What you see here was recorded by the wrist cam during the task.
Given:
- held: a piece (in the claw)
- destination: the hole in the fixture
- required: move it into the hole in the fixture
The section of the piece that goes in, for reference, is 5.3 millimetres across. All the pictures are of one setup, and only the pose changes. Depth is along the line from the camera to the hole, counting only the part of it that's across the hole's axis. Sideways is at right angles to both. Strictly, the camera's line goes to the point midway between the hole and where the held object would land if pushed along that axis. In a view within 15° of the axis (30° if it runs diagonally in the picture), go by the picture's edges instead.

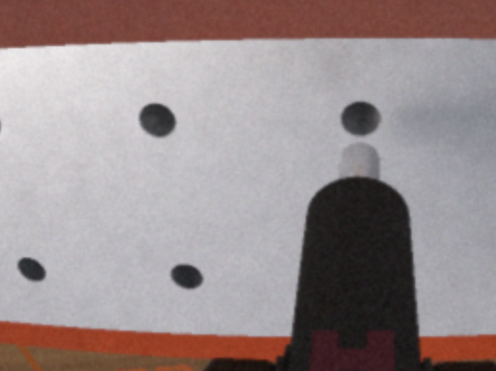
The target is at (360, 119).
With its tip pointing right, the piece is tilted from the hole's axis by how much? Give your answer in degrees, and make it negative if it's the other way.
0.1
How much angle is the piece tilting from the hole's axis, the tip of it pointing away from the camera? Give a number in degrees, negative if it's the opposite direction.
-0.2
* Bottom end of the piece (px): (359, 158)
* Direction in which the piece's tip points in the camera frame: [-0.03, -0.49, 0.87]

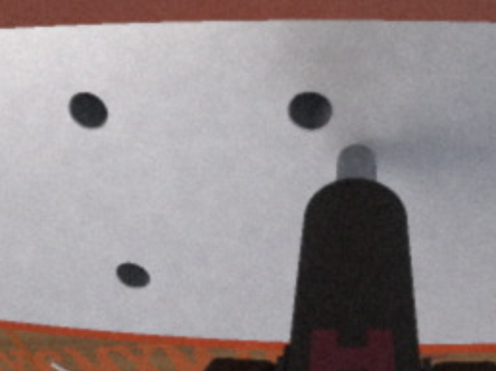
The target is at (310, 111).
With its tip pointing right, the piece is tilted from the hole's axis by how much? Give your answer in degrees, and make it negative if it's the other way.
-1.3
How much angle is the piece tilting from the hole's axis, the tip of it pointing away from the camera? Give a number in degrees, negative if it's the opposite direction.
4.2
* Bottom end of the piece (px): (356, 160)
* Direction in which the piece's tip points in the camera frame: [-0.04, -0.48, 0.87]

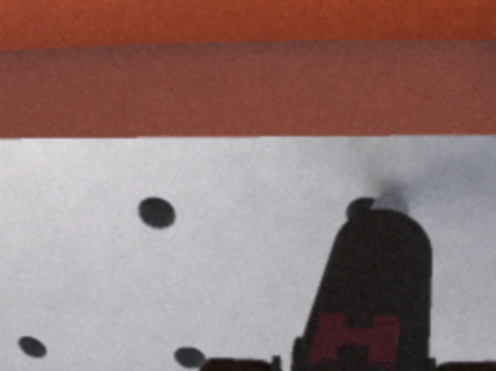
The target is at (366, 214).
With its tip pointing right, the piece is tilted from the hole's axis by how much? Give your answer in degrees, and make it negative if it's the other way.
5.6
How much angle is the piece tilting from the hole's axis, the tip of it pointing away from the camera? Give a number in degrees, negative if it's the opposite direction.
12.2
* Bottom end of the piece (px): (390, 210)
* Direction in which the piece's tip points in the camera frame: [0.06, -0.29, 0.95]

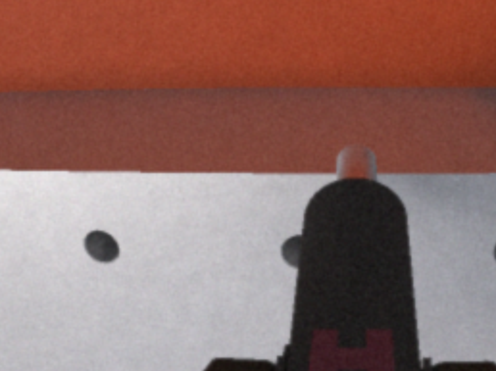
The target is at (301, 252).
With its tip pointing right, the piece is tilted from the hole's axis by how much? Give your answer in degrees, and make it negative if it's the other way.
-1.8
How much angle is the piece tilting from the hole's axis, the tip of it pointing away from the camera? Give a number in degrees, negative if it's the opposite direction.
-5.5
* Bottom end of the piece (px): (356, 160)
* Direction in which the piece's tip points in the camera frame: [-0.04, -0.48, 0.87]

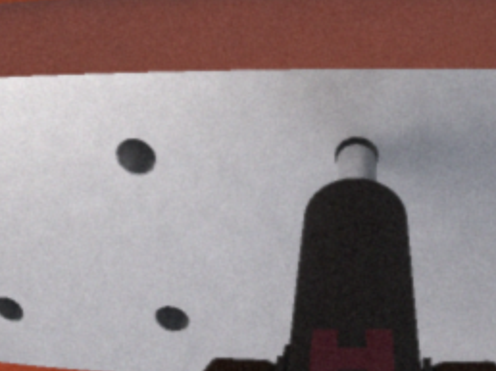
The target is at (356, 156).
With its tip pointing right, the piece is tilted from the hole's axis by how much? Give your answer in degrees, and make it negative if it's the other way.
0.0
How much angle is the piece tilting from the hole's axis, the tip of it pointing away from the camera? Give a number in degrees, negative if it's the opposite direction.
0.0
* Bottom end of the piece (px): (356, 160)
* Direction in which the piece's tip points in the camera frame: [-0.04, -0.48, 0.87]

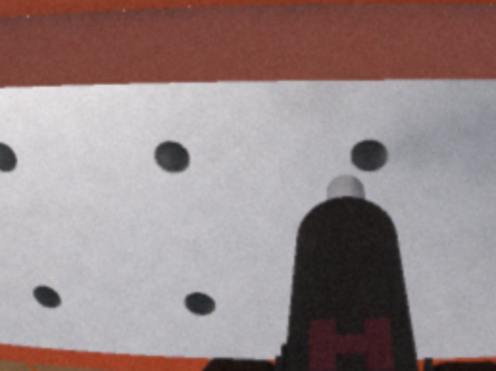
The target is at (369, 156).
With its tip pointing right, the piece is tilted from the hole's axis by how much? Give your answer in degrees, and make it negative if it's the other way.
-1.9
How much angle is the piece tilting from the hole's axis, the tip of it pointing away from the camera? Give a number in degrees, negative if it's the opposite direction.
7.7
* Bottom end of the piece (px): (345, 191)
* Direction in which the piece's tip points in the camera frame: [-0.07, -0.36, 0.93]

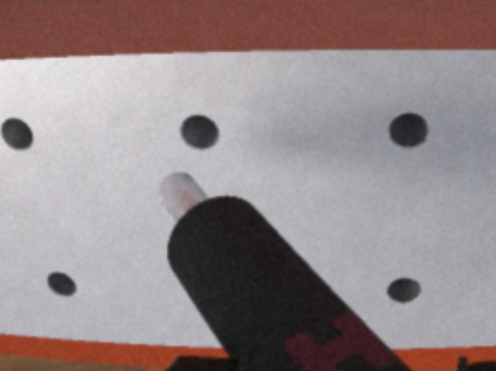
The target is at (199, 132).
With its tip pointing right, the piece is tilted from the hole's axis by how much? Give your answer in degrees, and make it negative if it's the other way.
-28.3
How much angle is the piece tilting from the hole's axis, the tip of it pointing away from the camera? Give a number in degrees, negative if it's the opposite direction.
17.6
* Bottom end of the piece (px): (176, 189)
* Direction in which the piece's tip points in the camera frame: [-0.58, -0.39, 0.72]

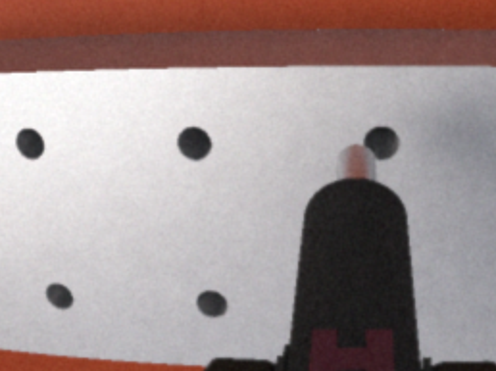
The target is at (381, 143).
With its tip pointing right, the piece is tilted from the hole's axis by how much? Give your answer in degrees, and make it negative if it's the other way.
-0.9
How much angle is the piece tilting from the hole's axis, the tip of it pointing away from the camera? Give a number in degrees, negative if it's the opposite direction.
-10.6
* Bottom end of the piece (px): (356, 160)
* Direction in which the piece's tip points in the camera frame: [-0.04, -0.48, 0.87]
